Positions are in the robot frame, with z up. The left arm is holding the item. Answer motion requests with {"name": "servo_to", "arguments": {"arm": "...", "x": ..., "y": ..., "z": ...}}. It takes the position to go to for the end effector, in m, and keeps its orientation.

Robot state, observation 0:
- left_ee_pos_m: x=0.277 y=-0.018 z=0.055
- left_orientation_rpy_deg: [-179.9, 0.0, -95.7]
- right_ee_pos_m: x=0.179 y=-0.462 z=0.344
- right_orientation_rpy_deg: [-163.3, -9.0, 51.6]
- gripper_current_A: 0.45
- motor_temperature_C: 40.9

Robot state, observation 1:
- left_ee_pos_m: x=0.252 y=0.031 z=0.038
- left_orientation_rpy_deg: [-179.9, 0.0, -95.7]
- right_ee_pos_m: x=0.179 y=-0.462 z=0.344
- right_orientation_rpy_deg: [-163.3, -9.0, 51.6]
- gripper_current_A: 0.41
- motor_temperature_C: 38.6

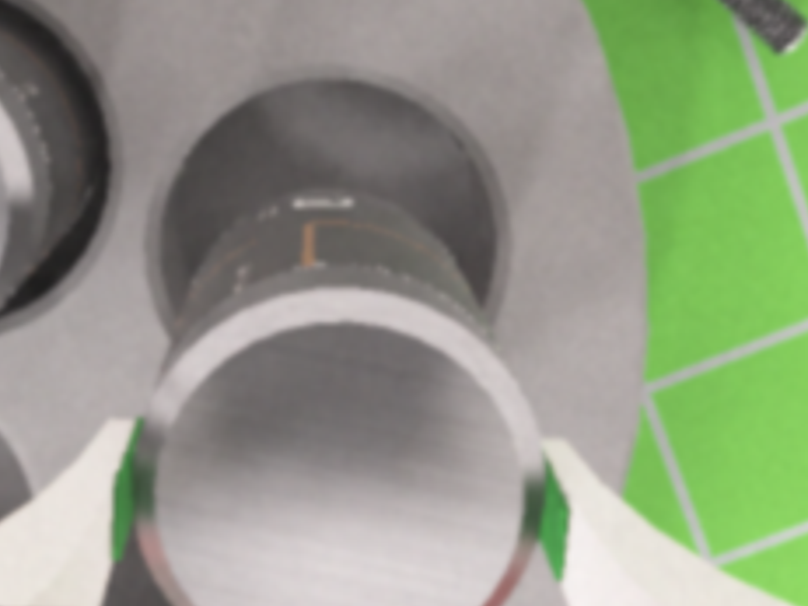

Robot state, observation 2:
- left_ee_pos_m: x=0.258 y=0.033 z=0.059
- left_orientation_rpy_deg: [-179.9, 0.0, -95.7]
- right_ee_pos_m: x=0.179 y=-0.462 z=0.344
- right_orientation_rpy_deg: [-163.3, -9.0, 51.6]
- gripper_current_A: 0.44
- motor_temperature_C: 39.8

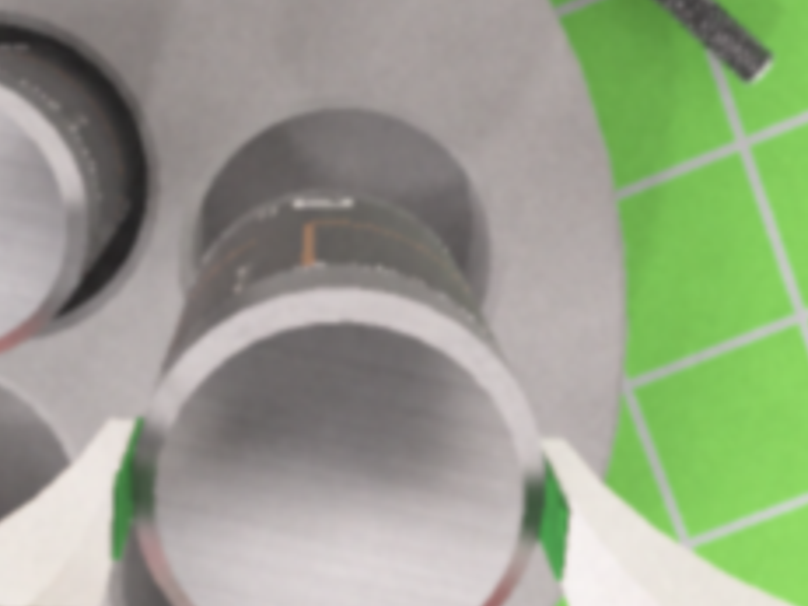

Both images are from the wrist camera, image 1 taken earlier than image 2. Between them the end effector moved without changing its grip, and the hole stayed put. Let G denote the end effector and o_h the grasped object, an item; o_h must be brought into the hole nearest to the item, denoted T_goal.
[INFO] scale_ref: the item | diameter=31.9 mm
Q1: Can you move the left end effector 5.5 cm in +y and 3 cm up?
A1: {"name": "servo_to", "arguments": {"arm": "left", "x": 0.258, "y": 0.088, "z": 0.089}}
